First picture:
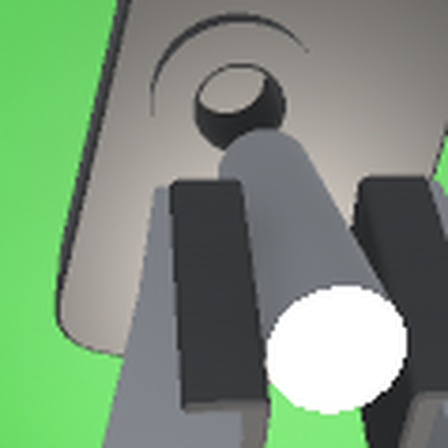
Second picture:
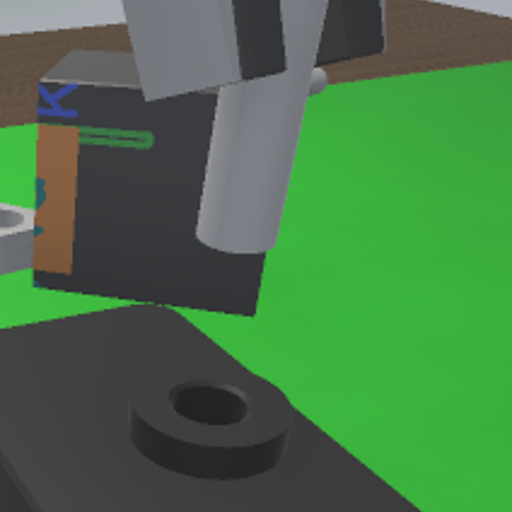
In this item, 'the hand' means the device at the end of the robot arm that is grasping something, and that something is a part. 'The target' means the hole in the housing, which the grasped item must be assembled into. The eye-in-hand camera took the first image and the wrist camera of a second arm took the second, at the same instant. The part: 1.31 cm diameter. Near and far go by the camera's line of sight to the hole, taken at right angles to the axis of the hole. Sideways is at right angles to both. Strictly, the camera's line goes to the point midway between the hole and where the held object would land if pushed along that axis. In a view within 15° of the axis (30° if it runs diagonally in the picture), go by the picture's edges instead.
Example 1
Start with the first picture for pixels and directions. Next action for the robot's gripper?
Tilt the part's back end 2° away from the camera, pivoting on its leading end. Then guide it straight in.
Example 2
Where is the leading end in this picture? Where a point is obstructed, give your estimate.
(264, 174)
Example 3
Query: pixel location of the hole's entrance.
(239, 108)
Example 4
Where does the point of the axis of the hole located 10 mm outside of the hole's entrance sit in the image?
(246, 126)
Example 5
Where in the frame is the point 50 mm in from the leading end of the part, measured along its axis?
(327, 327)
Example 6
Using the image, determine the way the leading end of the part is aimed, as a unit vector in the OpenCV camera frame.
[0.00, -0.11, 0.99]
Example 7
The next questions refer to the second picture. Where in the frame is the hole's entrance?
(210, 401)
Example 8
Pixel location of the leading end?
(235, 237)
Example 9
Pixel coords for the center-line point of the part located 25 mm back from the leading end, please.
(264, 86)
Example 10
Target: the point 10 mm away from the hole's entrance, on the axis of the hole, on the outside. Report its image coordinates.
(217, 355)
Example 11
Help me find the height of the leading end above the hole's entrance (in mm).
33 mm
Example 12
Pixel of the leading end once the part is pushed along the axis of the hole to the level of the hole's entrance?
(210, 401)
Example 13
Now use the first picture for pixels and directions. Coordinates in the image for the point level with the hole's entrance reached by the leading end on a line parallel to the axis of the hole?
(239, 108)
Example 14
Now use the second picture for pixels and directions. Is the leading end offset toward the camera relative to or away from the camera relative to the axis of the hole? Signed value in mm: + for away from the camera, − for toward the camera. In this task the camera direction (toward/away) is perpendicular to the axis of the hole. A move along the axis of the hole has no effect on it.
0
